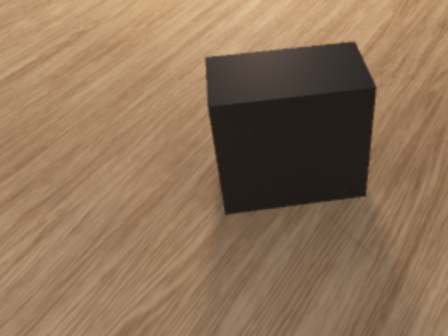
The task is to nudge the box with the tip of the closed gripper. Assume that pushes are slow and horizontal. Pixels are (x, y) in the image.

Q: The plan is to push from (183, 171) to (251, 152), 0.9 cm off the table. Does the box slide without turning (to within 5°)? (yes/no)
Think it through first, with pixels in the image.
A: In the image, it goes mostly right.
The center of mass is at (288, 129). Projected to the push's height, it's at (290, 170).
The push's line passes above the center of mass.
Pushing right, above the center of mass, turns it clockwise.
Answer: no
